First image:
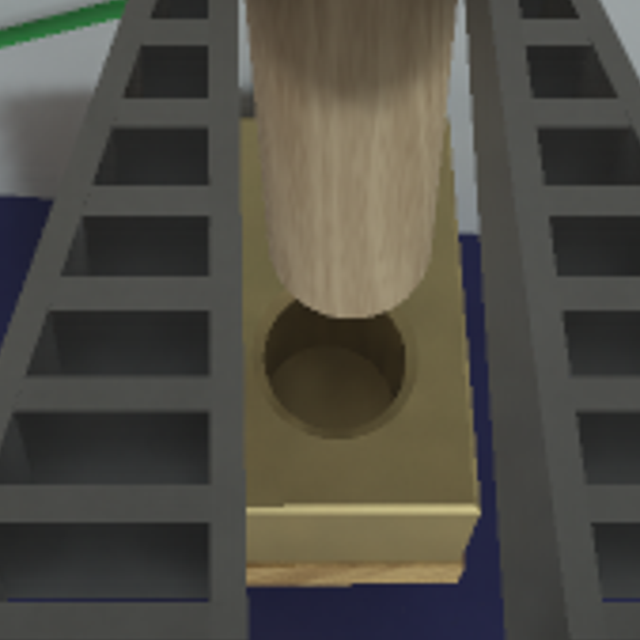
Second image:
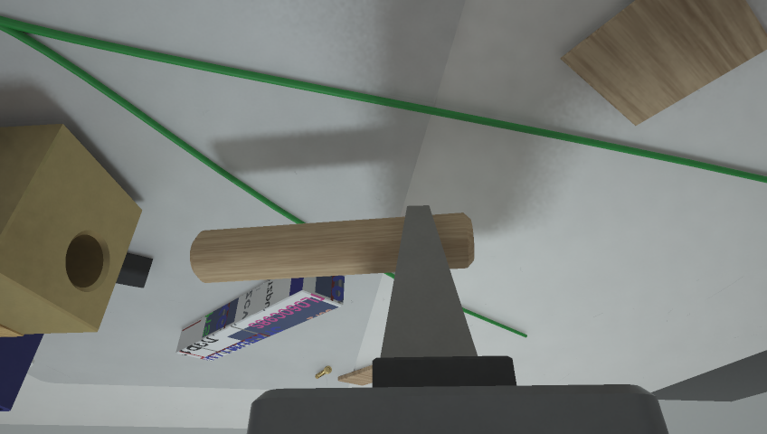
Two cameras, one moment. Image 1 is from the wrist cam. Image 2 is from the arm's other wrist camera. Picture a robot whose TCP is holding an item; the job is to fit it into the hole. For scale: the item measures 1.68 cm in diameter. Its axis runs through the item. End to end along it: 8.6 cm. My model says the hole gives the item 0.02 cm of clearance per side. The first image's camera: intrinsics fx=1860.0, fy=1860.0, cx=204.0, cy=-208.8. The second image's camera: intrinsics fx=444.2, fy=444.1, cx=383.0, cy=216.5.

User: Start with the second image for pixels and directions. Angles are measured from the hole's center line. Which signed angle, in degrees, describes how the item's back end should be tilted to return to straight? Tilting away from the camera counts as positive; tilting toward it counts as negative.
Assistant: +2°
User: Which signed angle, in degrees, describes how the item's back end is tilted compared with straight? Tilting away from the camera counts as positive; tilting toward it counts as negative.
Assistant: -2°
